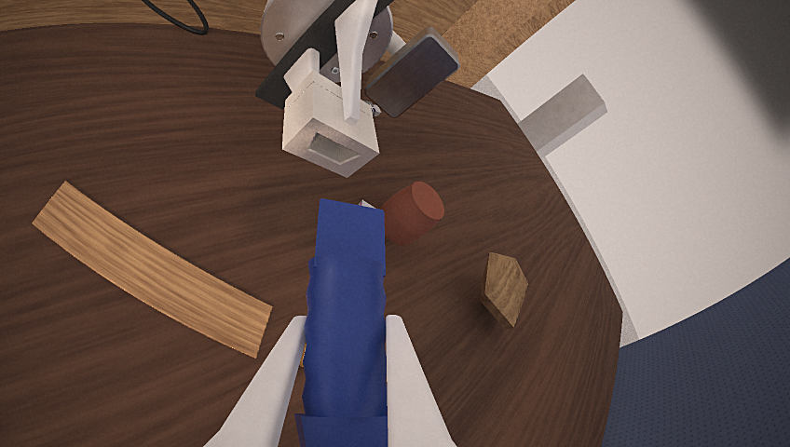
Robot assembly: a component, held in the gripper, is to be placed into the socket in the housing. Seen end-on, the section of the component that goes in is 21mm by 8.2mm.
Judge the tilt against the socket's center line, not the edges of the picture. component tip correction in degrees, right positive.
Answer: -8
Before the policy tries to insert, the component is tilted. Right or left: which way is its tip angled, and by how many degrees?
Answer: Right, 8 degrees
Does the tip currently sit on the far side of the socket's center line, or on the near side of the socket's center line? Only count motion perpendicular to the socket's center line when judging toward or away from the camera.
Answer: Near side
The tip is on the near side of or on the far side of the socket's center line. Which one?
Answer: Near side
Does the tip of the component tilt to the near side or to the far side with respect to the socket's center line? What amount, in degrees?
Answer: 1° to the far side
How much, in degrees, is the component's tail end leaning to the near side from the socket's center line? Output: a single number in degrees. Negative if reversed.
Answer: 1
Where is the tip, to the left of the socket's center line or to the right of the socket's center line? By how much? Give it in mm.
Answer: 4.1 mm right
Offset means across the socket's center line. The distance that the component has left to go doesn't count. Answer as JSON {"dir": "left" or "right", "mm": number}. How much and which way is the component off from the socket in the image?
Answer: {"dir": "right", "mm": 4.1}
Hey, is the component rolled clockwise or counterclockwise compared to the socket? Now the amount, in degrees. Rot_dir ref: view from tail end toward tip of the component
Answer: 25° counterclockwise
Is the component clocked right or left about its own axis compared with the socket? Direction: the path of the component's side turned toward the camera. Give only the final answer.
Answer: Left
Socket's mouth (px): [331, 150]
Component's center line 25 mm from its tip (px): [346, 284]
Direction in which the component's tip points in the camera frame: [-0.04, -0.87, 0.50]
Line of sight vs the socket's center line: 49°
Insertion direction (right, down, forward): [-0.16, -0.87, 0.46]
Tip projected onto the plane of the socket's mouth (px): [341, 140]
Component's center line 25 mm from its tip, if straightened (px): [358, 284]
